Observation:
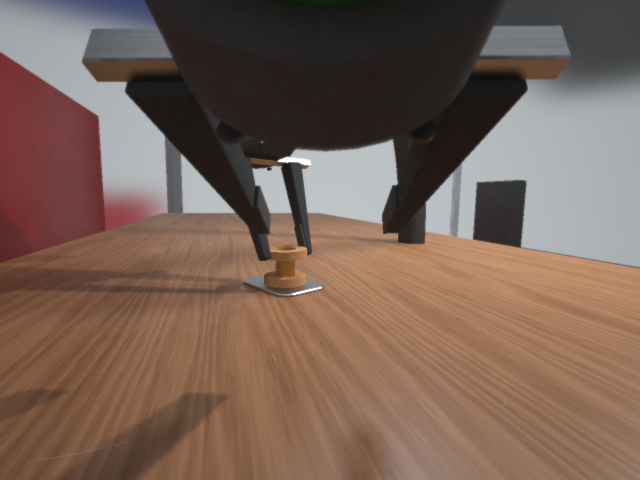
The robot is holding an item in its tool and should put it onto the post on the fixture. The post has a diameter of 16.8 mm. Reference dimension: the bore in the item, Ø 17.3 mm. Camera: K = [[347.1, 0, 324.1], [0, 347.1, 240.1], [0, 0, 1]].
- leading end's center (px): (285, 257)
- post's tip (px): (285, 259)
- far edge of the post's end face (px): (285, 258)
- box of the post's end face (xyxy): [275, 258, 295, 261]
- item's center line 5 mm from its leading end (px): (285, 251)
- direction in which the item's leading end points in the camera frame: [0.00, 0.99, 0.14]
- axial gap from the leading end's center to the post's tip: 2.7 mm
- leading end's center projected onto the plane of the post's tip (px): (285, 260)
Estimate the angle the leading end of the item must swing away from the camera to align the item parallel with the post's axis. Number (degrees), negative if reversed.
-0.6
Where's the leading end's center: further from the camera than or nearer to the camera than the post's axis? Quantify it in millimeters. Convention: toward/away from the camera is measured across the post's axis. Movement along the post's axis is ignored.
Hard to tell from this view: somewhere between 5.0 mm nearer and 15.0 mm further. A closer look or another angle would help.
